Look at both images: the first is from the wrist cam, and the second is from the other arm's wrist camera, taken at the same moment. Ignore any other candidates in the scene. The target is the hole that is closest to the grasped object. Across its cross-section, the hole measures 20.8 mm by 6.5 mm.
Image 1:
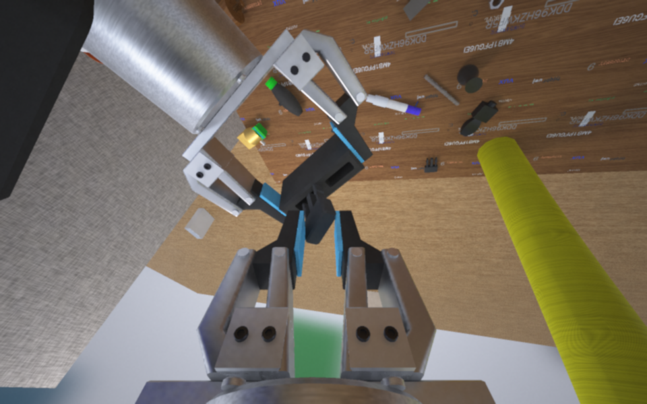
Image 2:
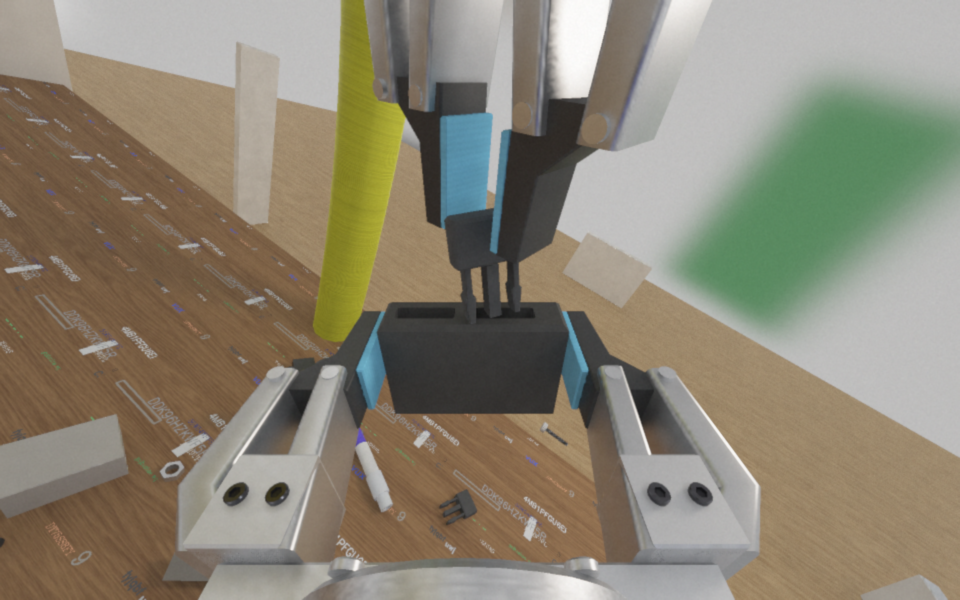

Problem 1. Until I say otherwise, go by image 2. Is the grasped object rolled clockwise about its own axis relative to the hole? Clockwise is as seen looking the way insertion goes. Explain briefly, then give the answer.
Across its tip, its midline runs from [467, 320] to [516, 307]
Matched to the hole, that would run from [466, 315] to [519, 311]
So it's rolled about 21° counterclockwise
Final answer: No

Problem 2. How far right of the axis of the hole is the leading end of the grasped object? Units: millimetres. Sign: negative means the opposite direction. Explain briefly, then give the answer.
Tip at [492, 313], hole at [504, 313]
Gap along the axis ≈ 0.8 mm
Pushed straight in, it lands at [492, 315]
Its miss has a component of 12.0 px left
Scale that way ≈ 2.88 px/mm
Offset = 12.0 / 2.88 = 4.2 mm
Final answer: -4.2

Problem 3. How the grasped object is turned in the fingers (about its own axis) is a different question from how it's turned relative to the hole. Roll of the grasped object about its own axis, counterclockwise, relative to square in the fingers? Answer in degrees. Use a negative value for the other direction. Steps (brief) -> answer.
Across its tip, its midline runs from [467, 320] to [516, 307]
Square in the fingers, that would run from [474, 325] to [508, 302]
So it's rolled about 28° clockwise
Final answer: -28

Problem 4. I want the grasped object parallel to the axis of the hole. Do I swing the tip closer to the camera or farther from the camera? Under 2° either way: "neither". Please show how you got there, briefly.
If it were straight, the grasped object would be seen about 54° from end-on
It's seen about 58° from end-on
Its tail end leans 58 - 54 = 4° farther from the camera, so its tip points closer to the camera
Final answer: Farther

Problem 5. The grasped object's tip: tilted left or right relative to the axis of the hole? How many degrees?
Right, 5°

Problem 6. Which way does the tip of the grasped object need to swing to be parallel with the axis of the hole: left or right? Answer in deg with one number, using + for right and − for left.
-5

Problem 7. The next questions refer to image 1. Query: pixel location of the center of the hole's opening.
[308, 200]

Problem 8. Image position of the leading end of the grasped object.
[311, 195]

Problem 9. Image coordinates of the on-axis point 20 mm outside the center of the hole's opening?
[309, 218]

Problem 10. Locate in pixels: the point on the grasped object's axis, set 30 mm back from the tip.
[319, 224]

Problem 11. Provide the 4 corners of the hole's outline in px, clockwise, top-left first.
[294, 206], [316, 188], [322, 193], [301, 211]

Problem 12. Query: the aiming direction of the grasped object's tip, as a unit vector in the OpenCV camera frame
[-0.20, -0.55, 0.81]

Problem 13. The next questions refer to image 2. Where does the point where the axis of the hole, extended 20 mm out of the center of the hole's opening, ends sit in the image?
[507, 261]

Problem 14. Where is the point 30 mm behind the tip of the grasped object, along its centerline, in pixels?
[486, 228]

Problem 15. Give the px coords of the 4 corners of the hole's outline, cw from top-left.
[475, 307], [533, 307], [535, 318], [474, 318]

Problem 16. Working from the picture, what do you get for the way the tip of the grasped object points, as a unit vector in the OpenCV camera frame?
[0.08, 0.87, 0.49]

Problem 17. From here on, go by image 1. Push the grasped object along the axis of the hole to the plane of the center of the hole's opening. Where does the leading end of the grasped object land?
[311, 195]
